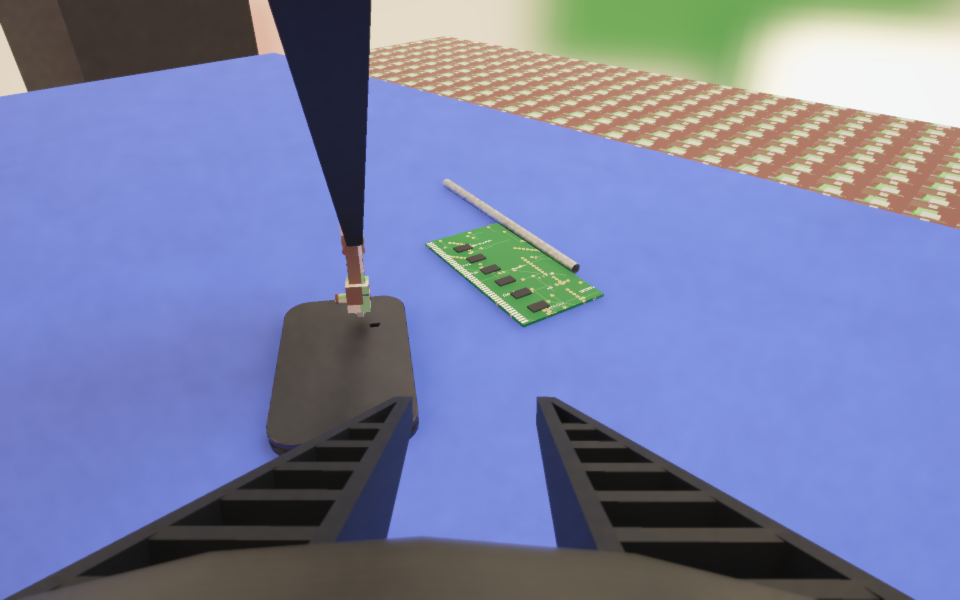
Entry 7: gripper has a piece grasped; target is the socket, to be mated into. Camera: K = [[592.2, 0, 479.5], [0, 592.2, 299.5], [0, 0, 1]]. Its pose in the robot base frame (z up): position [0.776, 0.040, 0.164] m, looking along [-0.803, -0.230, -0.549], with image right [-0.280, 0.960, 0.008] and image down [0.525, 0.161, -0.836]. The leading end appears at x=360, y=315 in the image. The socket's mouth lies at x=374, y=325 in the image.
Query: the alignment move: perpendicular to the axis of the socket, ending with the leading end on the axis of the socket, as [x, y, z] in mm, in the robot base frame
[2.6, 8.0, 0.0]

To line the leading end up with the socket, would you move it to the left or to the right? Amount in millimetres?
right, 5.7 mm

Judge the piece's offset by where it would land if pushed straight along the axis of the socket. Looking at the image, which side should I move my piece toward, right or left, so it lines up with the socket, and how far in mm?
Right, 5.7 mm

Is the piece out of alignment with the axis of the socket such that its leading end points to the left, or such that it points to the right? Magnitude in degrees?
left, 1°

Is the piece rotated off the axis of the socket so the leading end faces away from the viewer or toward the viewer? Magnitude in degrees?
toward, 2°

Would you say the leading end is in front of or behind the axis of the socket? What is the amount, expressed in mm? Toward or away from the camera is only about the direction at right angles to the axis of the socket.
behind, 6.1 mm

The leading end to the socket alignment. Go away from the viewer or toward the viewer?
toward

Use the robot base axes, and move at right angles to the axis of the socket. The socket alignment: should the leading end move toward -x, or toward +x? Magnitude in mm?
+x, 2.6 mm

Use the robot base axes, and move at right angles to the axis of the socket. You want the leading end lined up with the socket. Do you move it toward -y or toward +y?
+y

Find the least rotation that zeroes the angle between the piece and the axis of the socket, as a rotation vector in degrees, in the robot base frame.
[0, 2, 0]

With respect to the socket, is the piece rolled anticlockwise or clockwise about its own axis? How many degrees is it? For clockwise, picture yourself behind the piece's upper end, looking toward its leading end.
Can't tell exactly from this view: probably between 29° clockwise and 13° anticlockwise. A closer look or another angle would help.

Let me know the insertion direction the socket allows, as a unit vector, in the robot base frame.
[0.00, 0.00, -1.00]

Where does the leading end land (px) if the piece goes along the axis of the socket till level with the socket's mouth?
x=361, y=318

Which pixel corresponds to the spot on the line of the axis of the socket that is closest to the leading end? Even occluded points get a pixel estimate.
x=374, y=322
